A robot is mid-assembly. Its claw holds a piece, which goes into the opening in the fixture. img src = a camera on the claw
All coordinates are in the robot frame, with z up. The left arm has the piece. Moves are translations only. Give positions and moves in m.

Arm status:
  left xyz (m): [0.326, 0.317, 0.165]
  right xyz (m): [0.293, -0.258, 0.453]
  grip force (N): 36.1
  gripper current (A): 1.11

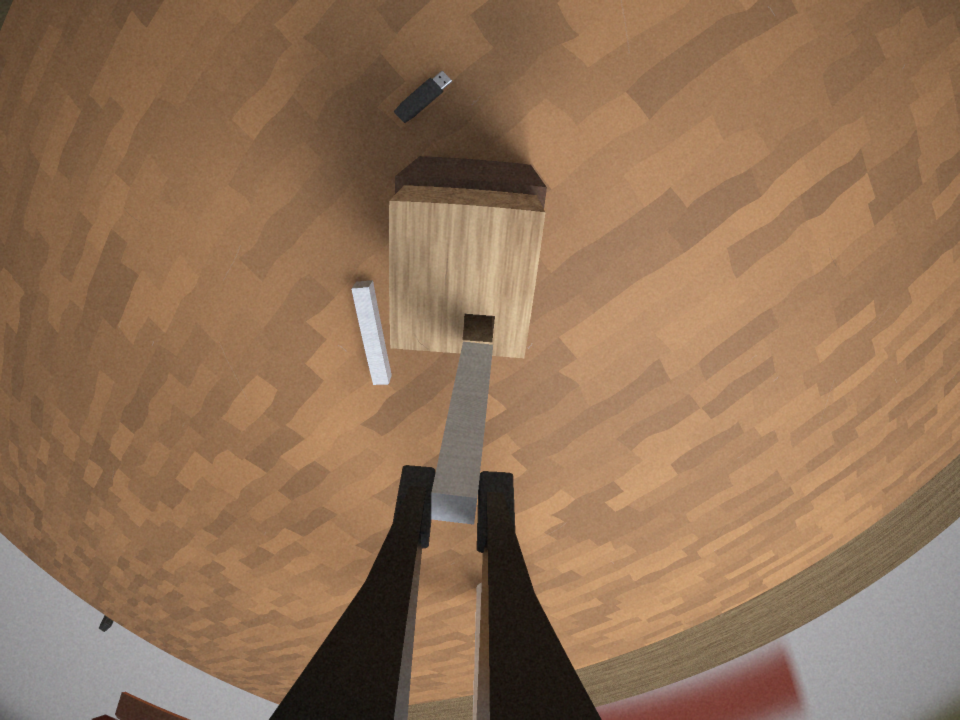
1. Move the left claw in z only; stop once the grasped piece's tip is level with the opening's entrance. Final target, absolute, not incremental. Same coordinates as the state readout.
[0.326, 0.317, 0.154]
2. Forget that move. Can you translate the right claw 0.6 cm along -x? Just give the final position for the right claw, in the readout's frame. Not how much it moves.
[0.287, -0.258, 0.453]
